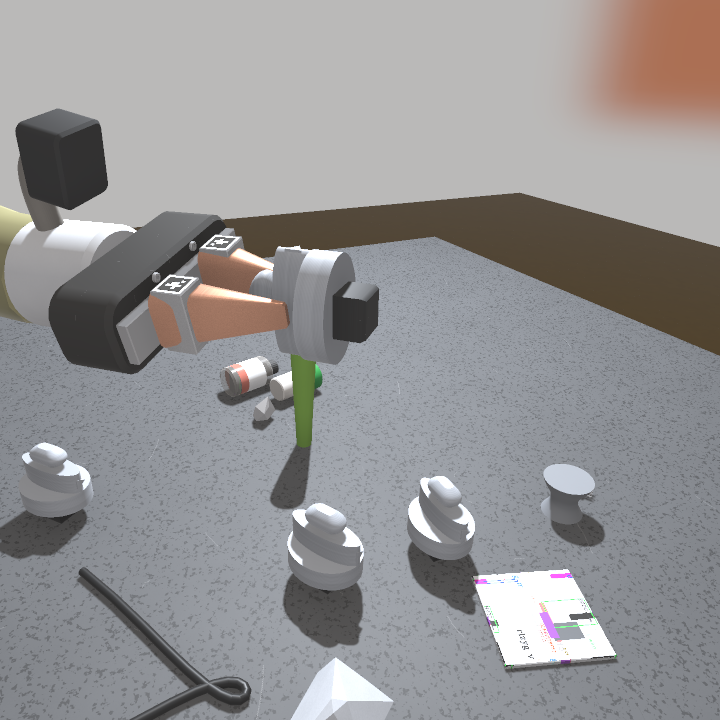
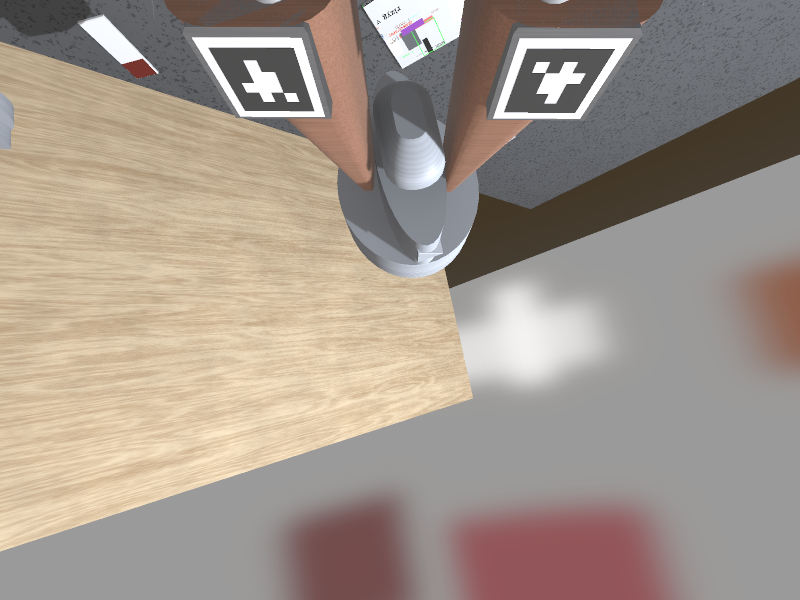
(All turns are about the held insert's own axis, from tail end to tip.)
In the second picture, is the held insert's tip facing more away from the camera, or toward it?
Away
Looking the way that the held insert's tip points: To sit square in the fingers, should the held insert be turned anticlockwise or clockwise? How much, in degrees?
Clockwise, 12°
